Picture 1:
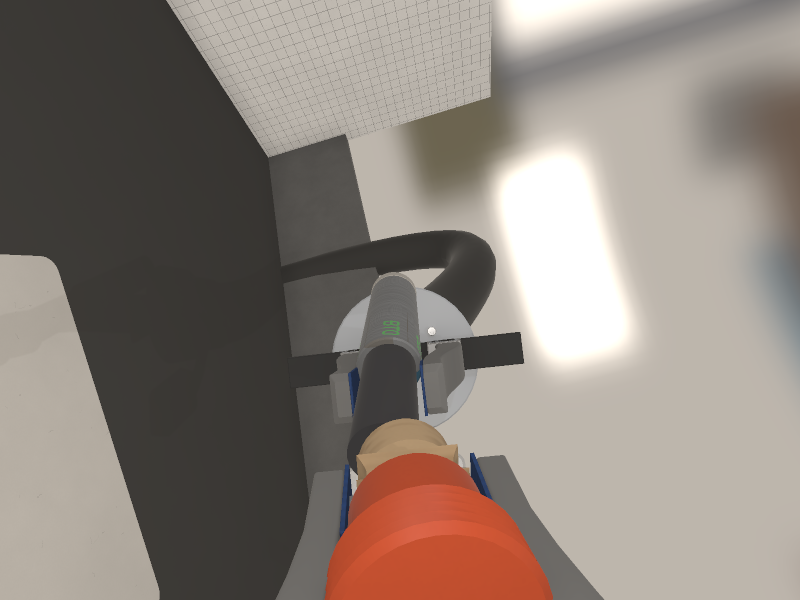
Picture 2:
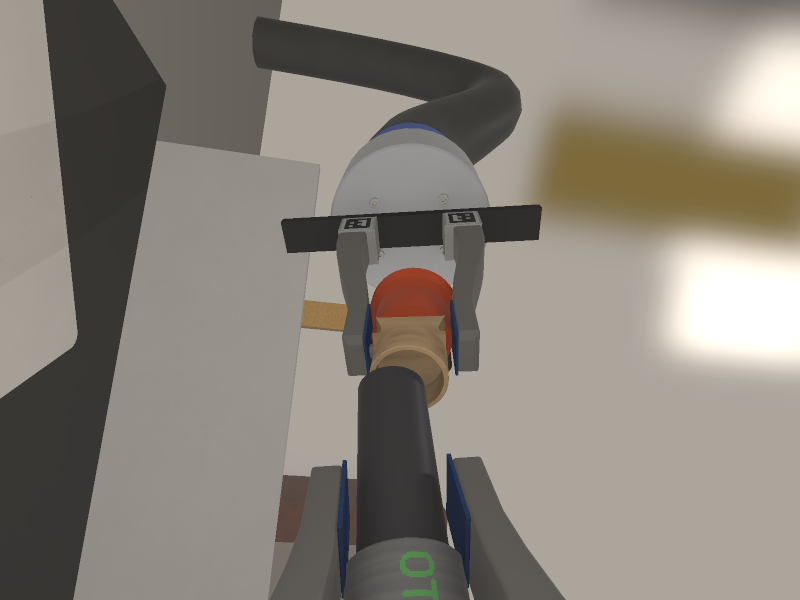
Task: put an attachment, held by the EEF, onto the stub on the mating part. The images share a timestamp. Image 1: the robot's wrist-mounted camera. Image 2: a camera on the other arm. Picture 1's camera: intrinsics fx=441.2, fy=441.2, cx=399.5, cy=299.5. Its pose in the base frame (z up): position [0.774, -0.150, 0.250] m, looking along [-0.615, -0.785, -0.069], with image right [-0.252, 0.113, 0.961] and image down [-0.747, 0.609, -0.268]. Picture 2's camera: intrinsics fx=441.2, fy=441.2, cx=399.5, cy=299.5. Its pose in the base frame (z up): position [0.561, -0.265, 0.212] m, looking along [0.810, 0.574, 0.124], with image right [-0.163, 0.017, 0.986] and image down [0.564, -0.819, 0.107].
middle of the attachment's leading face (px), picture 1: [404, 462]
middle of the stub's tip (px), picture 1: [383, 454]
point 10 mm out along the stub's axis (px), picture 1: [382, 483]
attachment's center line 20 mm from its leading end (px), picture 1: [414, 510]
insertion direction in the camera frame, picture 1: [0.01, -0.33, 0.94]
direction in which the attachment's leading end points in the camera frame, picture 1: [-0.10, -0.12, 0.99]
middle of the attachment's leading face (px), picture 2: [408, 380]
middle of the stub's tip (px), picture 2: [391, 390]
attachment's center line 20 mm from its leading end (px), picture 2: [411, 344]
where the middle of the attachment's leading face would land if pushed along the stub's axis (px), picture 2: [409, 387]
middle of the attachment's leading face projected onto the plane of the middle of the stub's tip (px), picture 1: [404, 455]
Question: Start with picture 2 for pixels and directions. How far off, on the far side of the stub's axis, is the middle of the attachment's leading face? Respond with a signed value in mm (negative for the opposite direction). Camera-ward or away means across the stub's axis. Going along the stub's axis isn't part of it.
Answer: 0
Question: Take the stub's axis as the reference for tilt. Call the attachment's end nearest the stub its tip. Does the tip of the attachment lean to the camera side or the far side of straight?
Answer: It leans to the camera side, by 12°.
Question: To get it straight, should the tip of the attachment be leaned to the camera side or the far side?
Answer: Lean it 12° to the far side.
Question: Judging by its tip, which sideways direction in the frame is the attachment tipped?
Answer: Left
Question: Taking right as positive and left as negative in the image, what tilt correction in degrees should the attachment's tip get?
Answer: 7°
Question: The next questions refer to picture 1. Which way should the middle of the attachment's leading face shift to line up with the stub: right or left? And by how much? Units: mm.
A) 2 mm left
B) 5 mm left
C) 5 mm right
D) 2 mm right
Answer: B
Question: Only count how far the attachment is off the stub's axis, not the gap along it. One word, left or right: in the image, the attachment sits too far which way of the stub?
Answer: right
